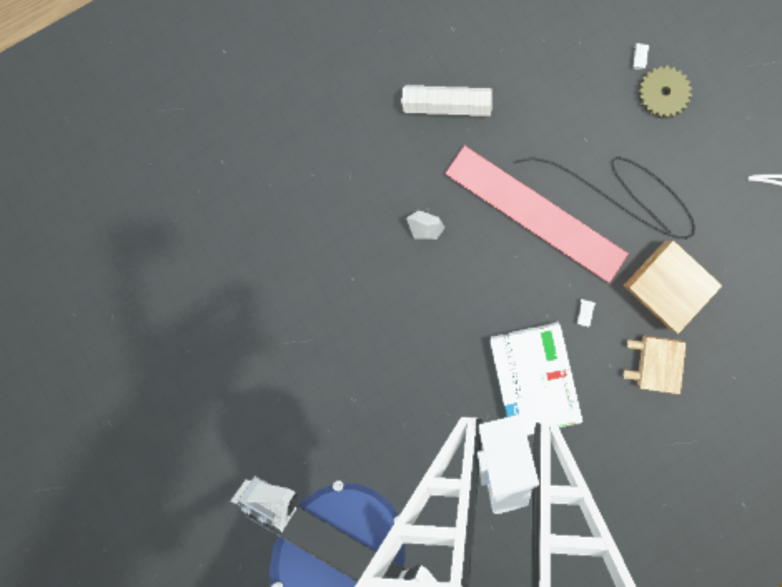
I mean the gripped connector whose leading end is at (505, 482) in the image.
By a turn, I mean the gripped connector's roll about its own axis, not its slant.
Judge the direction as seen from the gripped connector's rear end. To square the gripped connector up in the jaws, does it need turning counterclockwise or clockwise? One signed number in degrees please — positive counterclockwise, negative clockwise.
-17
